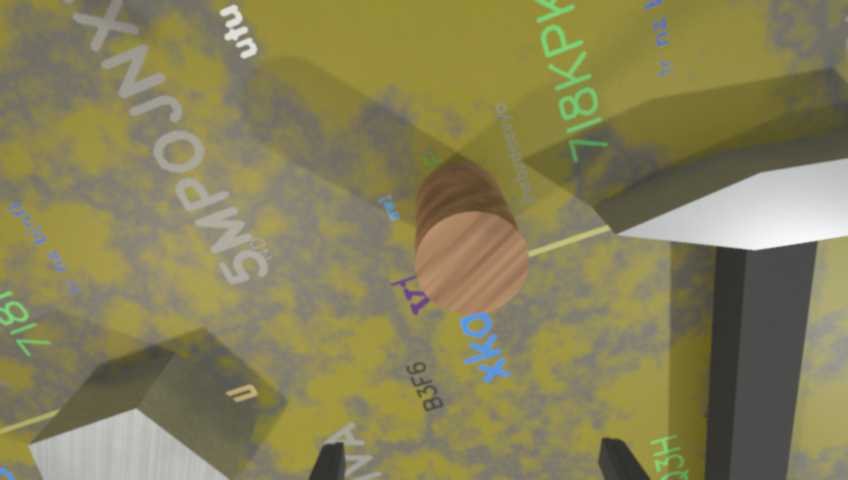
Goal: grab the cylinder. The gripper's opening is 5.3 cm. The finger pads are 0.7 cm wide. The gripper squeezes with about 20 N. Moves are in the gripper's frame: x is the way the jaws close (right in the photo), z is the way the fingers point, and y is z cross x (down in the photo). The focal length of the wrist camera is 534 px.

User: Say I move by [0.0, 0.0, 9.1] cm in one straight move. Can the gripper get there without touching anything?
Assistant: Yes

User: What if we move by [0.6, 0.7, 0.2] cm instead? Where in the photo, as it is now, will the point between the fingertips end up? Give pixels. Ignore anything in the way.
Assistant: [498, 466]

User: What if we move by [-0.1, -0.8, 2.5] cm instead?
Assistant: [458, 351]

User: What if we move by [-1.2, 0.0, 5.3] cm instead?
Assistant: [414, 317]

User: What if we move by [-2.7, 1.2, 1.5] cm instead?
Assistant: [353, 443]
